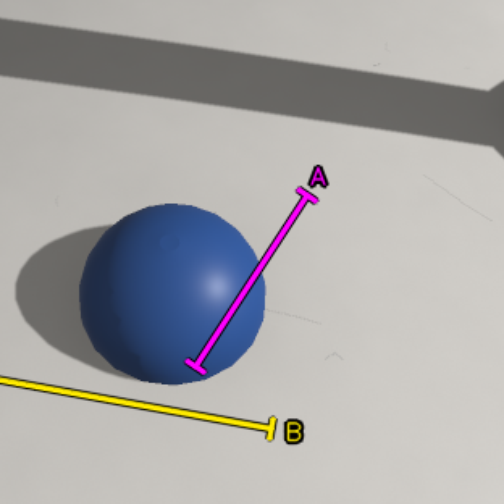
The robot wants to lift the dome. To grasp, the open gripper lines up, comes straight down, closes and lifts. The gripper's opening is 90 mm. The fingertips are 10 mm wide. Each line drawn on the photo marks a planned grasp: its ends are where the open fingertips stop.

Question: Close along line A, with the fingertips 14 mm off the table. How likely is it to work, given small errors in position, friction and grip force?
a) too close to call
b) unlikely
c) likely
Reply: b
